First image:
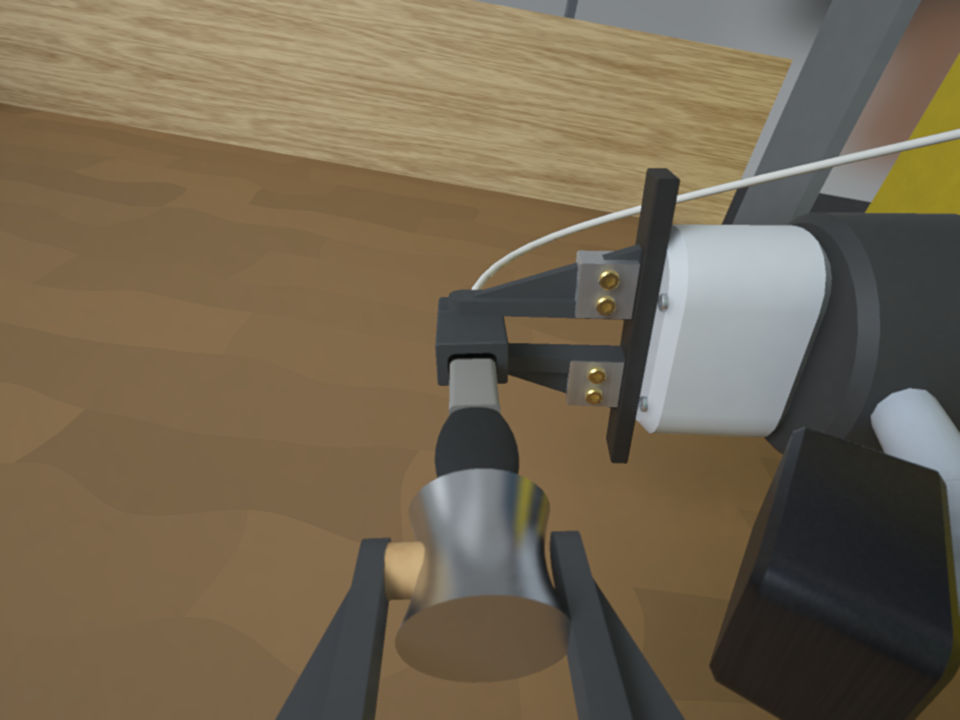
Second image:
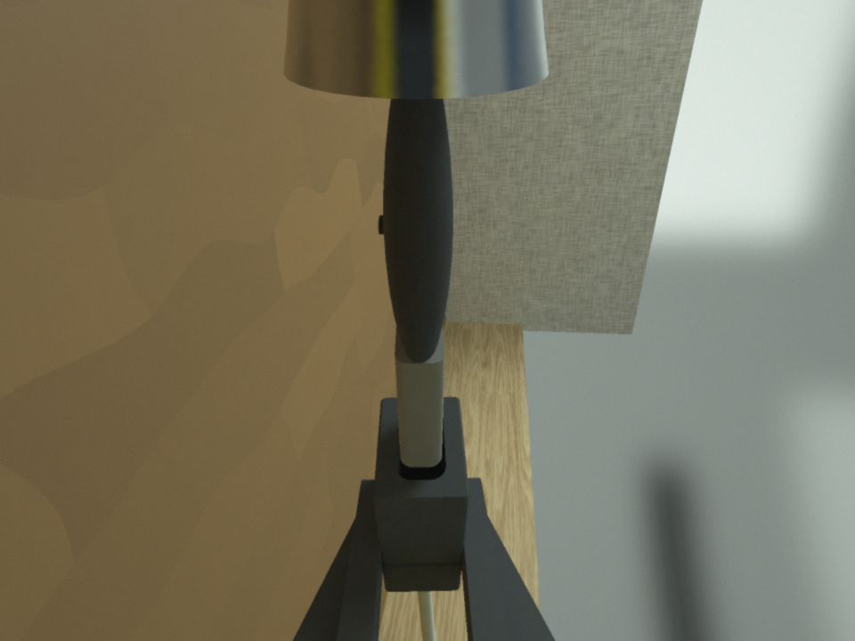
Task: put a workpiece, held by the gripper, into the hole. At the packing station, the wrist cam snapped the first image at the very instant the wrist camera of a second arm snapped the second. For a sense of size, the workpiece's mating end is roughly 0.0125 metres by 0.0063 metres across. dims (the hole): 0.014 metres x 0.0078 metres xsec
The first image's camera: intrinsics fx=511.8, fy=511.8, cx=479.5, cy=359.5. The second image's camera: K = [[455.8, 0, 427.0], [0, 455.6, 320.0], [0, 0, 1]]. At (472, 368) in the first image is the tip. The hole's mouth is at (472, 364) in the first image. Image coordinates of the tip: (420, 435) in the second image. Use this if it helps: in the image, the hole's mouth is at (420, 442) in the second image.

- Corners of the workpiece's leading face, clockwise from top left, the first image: (450, 359), (493, 358), (493, 376), (451, 377)
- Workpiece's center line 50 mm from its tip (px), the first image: (479, 504)
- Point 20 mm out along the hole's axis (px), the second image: (419, 349)
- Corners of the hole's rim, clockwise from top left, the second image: (398, 409), (442, 408), (447, 479), (395, 480)
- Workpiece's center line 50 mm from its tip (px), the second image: (416, 94)
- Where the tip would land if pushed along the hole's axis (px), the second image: (420, 442)
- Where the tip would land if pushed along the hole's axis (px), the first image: (472, 364)

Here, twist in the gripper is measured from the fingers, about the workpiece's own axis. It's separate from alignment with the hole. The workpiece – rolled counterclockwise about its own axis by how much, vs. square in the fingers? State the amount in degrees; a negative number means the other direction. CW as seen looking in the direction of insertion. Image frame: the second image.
0

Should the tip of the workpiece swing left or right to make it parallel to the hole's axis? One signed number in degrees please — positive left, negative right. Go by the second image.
0

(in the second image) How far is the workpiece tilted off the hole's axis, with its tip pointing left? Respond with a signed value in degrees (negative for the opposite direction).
0

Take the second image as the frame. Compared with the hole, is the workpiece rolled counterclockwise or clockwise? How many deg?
0°

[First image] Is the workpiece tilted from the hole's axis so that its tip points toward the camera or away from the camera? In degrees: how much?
0°
